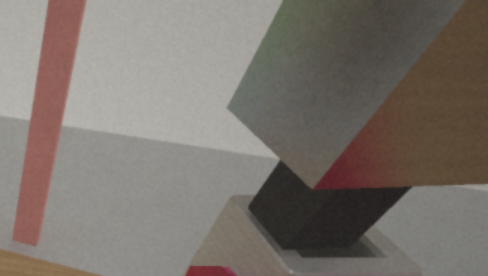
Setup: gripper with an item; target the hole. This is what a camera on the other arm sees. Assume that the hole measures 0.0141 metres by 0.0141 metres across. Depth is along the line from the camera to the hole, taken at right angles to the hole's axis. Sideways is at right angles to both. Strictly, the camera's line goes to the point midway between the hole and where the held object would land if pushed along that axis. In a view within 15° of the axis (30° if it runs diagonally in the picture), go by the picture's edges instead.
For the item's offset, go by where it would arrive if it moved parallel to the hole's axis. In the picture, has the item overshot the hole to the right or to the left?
It has overshot to the left.
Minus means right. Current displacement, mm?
3 mm
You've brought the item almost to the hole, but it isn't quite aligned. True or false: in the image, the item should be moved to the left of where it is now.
False
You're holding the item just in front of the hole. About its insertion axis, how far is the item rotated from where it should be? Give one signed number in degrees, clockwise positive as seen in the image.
-3°
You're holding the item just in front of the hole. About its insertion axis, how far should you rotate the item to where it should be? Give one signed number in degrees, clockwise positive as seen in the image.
+3°
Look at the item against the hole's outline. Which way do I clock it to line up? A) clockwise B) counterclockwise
A
